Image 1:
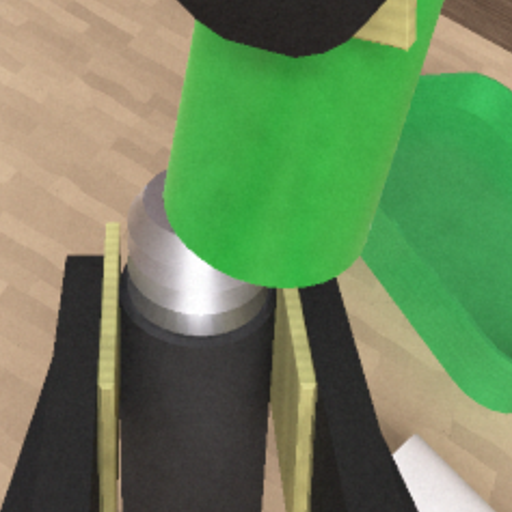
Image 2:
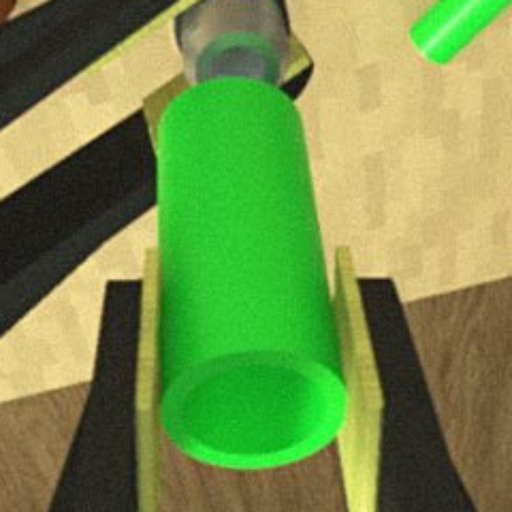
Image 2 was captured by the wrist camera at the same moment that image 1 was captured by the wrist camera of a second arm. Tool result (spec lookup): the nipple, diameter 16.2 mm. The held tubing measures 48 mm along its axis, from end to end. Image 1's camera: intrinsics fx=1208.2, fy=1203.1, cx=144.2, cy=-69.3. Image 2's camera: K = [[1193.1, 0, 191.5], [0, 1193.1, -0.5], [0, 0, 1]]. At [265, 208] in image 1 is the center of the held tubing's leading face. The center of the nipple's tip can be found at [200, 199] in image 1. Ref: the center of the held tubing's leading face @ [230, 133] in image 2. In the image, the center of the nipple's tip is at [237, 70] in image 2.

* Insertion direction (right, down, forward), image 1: [0.00, 0.88, 0.47]
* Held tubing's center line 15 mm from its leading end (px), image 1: [292, 100]
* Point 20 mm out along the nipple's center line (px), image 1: [204, 47]
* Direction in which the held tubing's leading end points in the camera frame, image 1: [-0.12, 0.83, 0.54]
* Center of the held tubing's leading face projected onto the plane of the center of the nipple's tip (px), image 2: [229, 120]
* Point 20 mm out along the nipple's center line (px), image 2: [247, 145]
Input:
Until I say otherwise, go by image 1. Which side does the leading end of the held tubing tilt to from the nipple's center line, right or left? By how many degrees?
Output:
Left, 8°
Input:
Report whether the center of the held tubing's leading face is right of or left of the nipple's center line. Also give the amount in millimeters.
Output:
Right, 7.0 mm
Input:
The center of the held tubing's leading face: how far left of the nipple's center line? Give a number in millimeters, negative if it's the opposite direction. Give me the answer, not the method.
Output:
-7.0
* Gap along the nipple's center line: 3.6 mm
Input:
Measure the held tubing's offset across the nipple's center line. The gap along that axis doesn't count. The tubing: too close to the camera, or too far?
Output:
Too close
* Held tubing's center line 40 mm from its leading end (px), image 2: [249, 354]
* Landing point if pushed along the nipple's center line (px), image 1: [263, 235]
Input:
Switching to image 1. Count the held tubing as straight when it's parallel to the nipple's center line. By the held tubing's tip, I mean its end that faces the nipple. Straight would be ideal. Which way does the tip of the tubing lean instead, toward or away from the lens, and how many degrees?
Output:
Away from the lens, 4°
